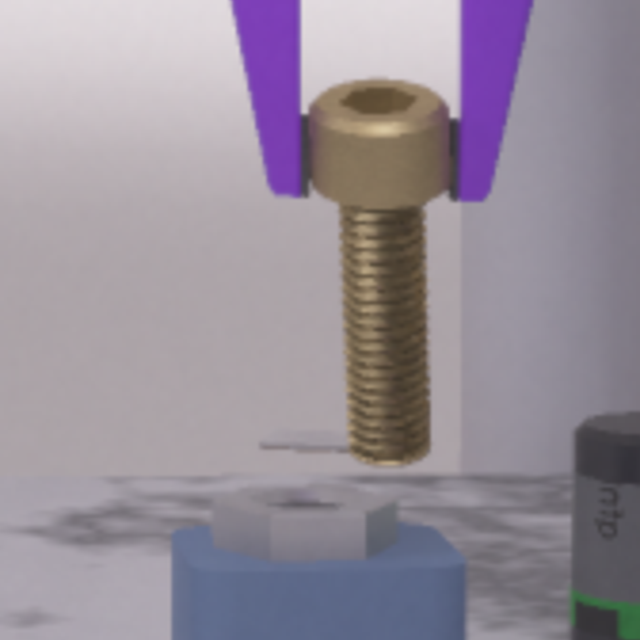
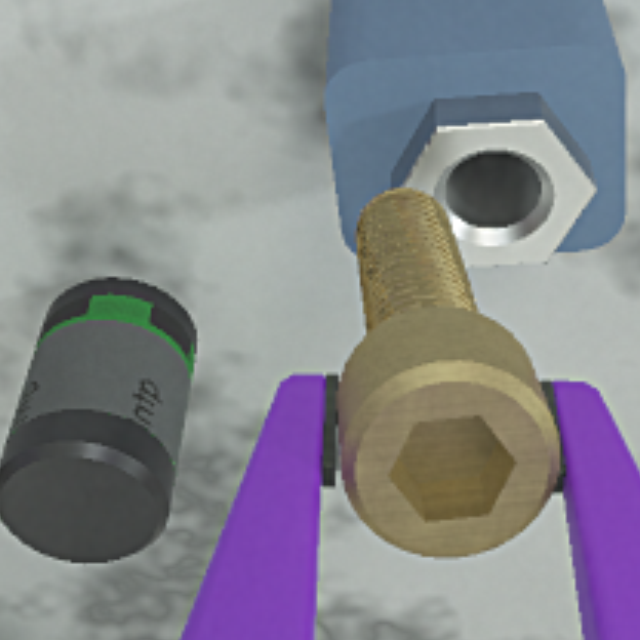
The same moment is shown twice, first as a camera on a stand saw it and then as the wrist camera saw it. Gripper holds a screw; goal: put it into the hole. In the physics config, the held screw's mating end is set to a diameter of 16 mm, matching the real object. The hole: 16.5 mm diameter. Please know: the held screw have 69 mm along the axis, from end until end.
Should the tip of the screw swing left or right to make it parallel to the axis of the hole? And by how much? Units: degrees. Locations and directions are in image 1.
2° left

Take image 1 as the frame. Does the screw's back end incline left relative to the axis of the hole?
Yes

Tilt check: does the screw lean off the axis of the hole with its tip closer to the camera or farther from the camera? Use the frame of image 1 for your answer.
Farther

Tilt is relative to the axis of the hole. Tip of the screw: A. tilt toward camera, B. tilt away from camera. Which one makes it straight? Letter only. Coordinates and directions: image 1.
A

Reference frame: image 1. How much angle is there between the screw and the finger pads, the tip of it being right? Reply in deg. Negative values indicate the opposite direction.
3
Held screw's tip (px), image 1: [389, 449]
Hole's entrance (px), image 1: [306, 498]
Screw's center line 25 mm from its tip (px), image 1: [385, 328]
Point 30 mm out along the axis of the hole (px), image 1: [306, 339]
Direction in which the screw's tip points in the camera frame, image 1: [-0.05, 0.86, 0.52]
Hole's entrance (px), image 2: [493, 198]
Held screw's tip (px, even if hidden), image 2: [403, 231]
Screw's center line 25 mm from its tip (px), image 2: [416, 297]
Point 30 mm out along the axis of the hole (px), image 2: [509, 322]
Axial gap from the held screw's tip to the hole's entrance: 10 mm
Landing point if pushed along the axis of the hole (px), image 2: [402, 195]
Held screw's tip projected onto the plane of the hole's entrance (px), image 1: [389, 499]
